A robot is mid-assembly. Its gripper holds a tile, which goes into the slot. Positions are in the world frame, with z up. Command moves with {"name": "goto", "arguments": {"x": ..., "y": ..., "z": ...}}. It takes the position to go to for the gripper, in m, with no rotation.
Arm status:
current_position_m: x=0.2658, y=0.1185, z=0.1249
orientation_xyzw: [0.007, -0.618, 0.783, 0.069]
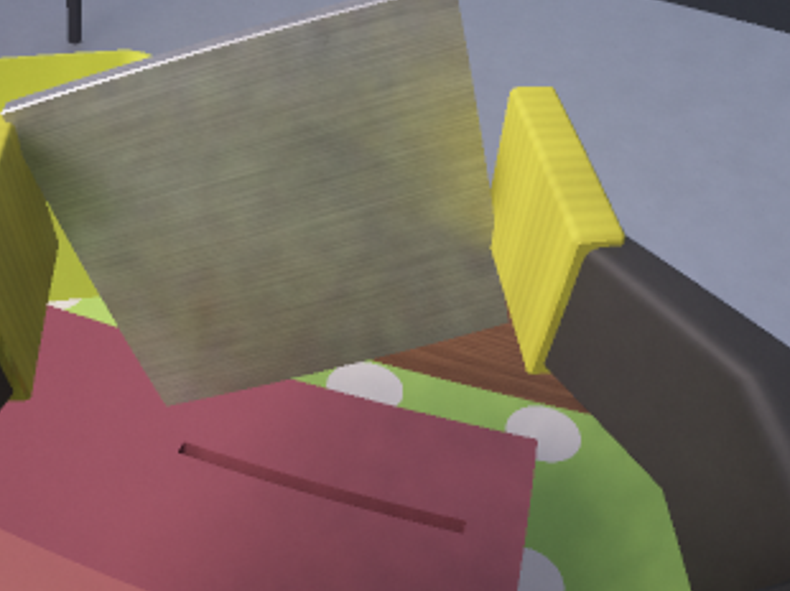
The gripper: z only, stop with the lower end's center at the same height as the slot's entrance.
{"name": "goto", "arguments": {"x": 0.2658, "y": 0.1185, "z": 0.0888}}

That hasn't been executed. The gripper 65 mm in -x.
{"name": "goto", "arguments": {"x": 0.2008, "y": 0.1185, "z": 0.1249}}
